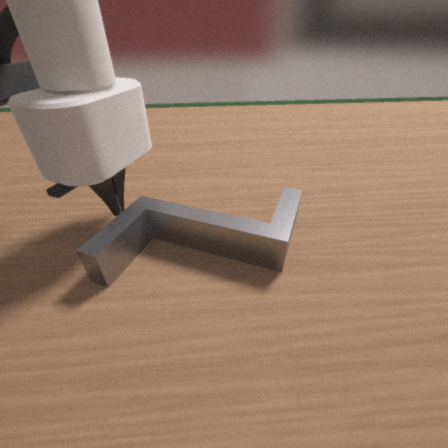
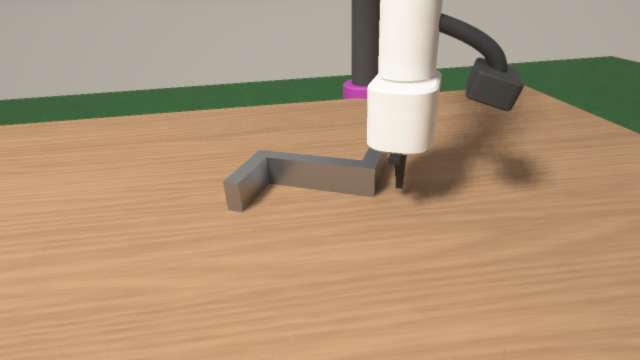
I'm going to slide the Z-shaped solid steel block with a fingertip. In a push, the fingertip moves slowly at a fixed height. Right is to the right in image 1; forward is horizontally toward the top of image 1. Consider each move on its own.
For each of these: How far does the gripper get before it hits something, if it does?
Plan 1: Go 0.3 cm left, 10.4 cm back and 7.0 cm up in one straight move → All the way
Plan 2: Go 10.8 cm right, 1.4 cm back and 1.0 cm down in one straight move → About 2.2 cm
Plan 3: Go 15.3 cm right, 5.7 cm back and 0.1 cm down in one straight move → About 2.2 cm
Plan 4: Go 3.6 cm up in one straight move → All the way
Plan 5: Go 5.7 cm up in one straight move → All the way
